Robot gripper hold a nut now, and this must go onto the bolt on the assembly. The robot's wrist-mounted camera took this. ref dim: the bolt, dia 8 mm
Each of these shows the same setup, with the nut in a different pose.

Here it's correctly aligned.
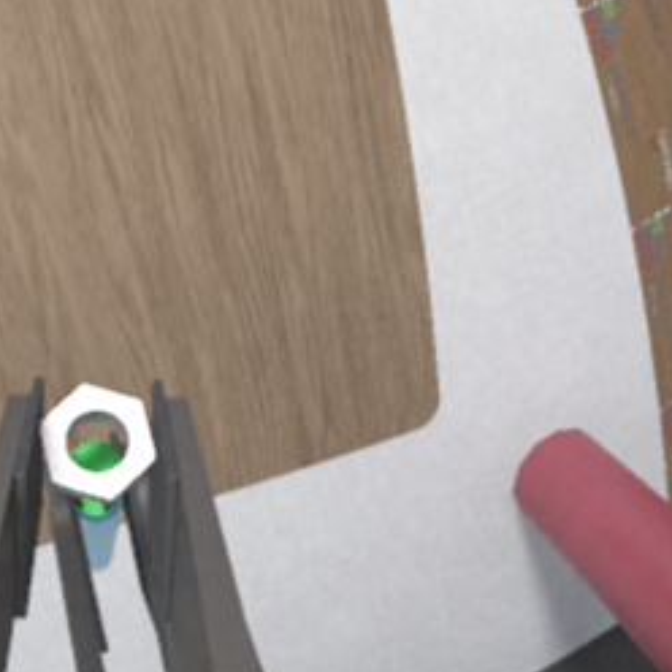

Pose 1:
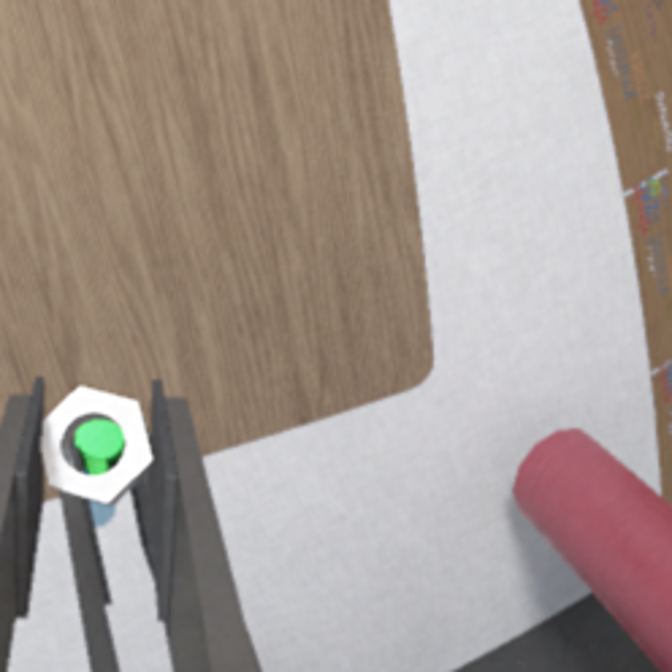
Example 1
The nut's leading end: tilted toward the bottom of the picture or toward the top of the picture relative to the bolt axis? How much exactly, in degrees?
0°
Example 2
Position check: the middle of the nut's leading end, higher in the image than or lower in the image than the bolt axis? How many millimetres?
lower, 6.0 mm

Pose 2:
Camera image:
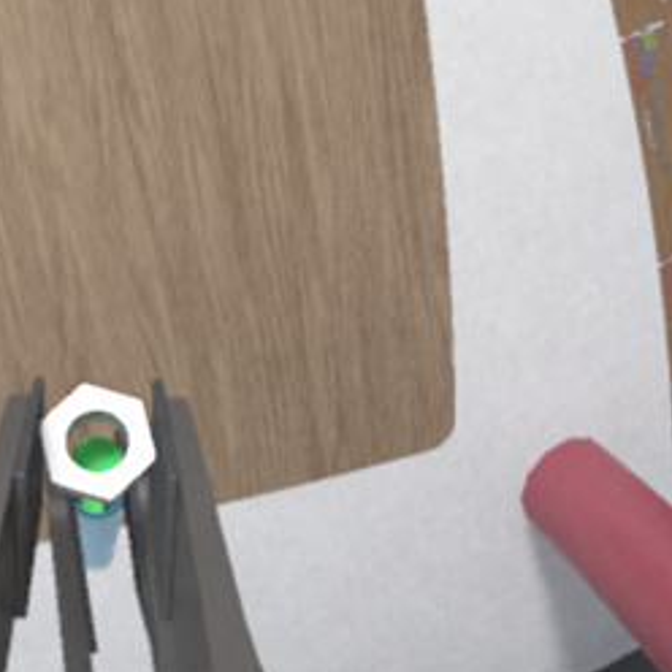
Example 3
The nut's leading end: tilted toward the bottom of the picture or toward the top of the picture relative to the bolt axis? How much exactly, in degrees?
0°
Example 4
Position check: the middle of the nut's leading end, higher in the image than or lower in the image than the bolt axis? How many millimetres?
0.0 mm

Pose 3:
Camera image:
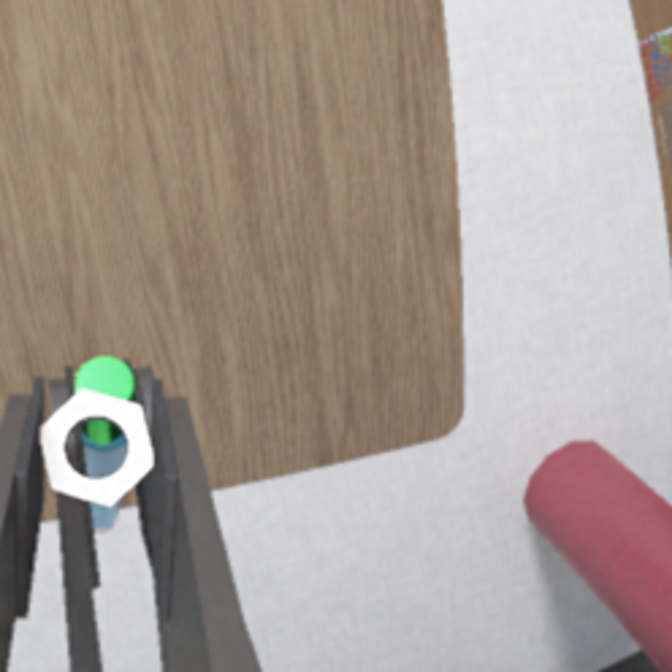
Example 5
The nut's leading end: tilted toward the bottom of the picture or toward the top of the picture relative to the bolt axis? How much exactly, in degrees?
up, 7°
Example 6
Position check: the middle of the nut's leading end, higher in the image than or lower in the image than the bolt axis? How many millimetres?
lower, 9.6 mm
